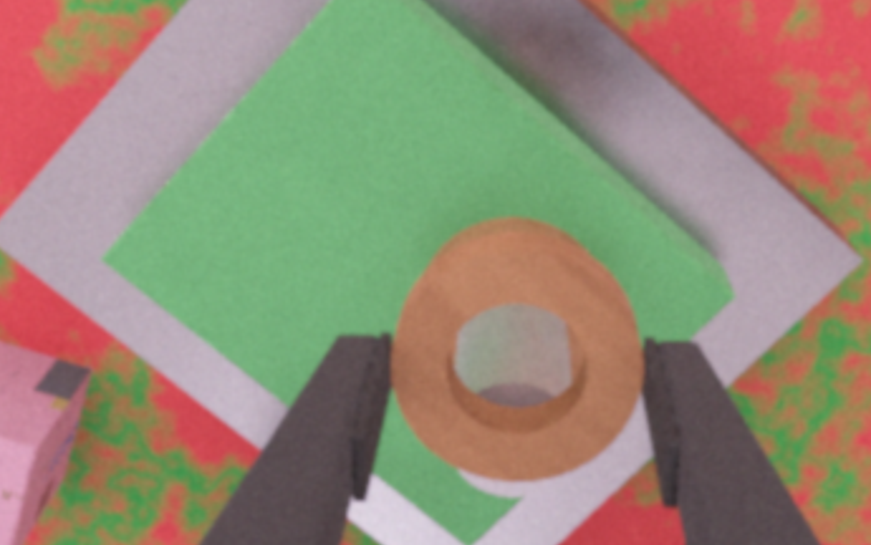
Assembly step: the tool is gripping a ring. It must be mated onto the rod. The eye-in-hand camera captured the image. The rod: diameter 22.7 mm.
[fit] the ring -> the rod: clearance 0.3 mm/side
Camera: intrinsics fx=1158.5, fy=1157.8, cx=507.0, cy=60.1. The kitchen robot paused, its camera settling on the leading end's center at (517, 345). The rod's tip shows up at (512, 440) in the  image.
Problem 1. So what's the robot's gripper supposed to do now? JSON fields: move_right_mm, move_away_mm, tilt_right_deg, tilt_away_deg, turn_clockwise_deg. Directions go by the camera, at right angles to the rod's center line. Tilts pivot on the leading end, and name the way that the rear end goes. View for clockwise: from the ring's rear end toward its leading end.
{"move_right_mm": -0.9, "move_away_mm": 19.1, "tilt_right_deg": 1, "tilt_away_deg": 2, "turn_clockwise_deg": 0}
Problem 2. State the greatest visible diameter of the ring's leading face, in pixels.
242
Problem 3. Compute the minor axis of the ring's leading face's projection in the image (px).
221
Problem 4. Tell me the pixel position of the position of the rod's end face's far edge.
(512, 496)
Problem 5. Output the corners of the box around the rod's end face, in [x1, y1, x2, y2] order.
[448, 382, 576, 496]
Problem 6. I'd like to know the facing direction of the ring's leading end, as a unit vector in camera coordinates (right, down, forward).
[0.02, -0.22, 0.97]
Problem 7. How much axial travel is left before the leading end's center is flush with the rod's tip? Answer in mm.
1.3 mm
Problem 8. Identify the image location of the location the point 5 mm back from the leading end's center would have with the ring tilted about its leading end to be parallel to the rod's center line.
(517, 360)
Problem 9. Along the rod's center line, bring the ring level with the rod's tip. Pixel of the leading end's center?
(517, 342)
